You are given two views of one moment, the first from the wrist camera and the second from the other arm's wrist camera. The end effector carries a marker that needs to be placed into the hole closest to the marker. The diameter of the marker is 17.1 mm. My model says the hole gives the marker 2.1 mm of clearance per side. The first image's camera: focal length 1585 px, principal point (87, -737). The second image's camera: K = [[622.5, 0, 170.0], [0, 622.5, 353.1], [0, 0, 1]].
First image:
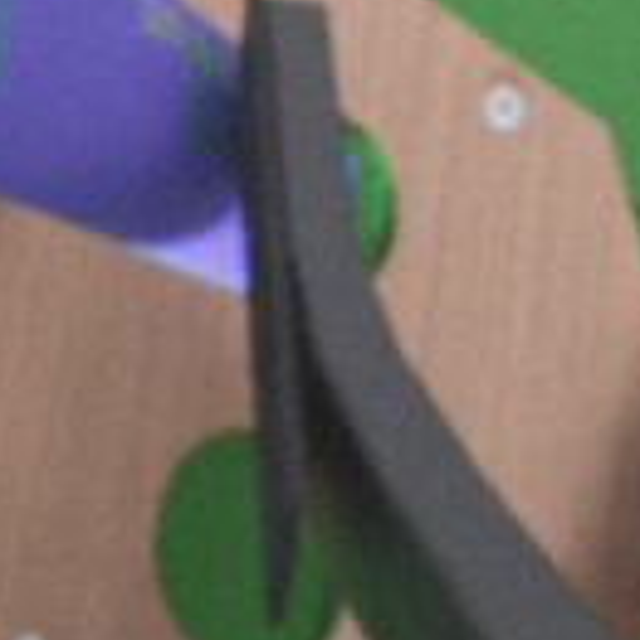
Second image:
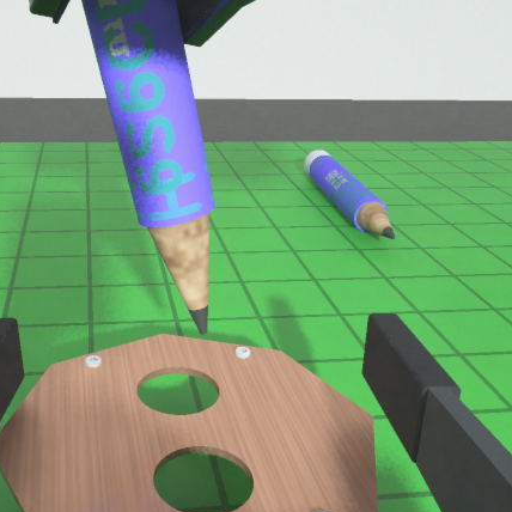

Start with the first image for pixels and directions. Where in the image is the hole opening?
(304, 201)
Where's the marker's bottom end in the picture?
(346, 231)
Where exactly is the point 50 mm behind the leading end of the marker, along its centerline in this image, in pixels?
(194, 146)
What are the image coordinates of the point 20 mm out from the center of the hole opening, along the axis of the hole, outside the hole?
(295, 203)
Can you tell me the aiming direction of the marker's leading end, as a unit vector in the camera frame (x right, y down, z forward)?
[0.37, 0.59, 0.72]
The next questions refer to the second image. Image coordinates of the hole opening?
(178, 389)
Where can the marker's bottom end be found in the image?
(203, 332)
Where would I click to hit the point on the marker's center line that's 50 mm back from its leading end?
(155, 118)
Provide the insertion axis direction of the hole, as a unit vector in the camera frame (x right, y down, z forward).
[-0.03, 0.85, 0.53]
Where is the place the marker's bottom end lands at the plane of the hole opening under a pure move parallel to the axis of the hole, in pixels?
(200, 391)
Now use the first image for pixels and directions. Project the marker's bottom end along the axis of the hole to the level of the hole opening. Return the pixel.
(350, 228)
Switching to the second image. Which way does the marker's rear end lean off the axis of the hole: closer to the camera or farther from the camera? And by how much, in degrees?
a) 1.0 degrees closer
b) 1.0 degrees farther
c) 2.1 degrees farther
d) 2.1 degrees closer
c
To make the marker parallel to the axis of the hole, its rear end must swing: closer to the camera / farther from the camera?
Closer
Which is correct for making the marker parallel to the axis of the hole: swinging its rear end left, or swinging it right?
Right
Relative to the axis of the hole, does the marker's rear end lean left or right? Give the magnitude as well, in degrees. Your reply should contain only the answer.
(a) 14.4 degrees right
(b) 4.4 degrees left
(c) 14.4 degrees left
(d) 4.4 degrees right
c
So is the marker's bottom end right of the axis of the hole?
Yes
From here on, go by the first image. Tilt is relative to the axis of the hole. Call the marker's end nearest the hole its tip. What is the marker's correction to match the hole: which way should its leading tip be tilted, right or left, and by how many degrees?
Left, 12.1 degrees
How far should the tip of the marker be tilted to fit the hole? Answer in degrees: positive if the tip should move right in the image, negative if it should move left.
-12.1°
